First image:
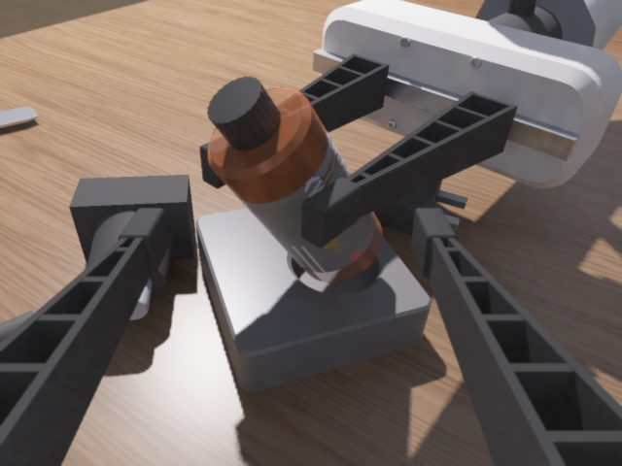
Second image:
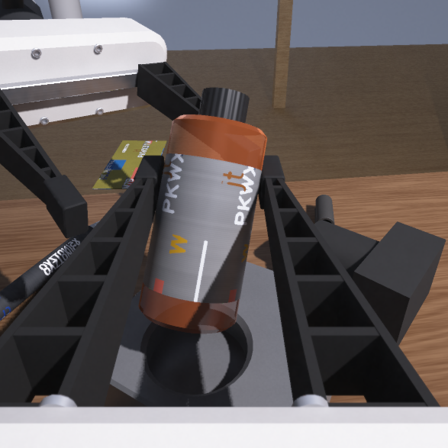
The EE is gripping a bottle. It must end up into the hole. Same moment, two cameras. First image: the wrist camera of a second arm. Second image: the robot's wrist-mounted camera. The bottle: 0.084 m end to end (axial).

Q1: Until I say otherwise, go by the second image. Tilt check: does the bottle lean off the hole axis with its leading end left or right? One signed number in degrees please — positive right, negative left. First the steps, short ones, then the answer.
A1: Leading end at (186, 316)
50 mm back along its center line: (210, 182)
If it were straight, that would be at (179, 199)
The difference has a component of 33.7 px right
At about 2.94 px/mm, that's 33.7 / 2.94 = 11.5 mm
Its back end leans asin(11.5 / 50) = 13° that way, so its leading end points left
Answer: -13
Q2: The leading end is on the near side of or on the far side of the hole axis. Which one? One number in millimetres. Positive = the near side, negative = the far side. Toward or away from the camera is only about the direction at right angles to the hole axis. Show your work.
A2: The second image: leading end at (186, 316), hole at (197, 342)
The first image: leading end at (341, 245), hole at (335, 259)
Let g be the gap along the axis, d the offset away from the second image's camera, and s the offset to the right in the second image
s ≈ -3.2 mm
In the second image it looks 9.1 mm out along the axis: 0.63 g + 0.77 d + 0.01 s = 9.1
In the first image it looks 5.9 mm out along the axis: 0.75 g - 0.58 d + 0.3 s = 5.9
Solving: g = 11.2 mm, d = 2.7 mm
Answer: -2.7
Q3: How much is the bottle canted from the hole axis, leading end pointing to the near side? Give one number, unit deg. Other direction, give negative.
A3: 29
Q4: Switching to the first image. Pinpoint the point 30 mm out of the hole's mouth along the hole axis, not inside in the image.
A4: (341, 201)
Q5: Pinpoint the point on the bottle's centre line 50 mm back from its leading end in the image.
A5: (286, 170)
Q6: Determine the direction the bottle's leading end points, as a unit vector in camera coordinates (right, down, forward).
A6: [0.42, 0.51, 0.75]
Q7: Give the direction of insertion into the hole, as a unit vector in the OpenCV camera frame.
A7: [-0.05, 0.78, 0.62]
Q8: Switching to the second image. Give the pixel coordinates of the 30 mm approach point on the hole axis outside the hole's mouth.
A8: (194, 281)
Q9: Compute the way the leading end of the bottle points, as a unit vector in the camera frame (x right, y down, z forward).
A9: [-0.17, 0.98, -0.05]
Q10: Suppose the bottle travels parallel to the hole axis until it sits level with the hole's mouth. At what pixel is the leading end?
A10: (188, 337)
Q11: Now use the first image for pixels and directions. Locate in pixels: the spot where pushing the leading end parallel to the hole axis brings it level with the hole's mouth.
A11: (339, 265)
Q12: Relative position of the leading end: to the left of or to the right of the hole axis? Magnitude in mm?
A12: Right, 1.7 mm
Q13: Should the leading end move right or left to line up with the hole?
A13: Left
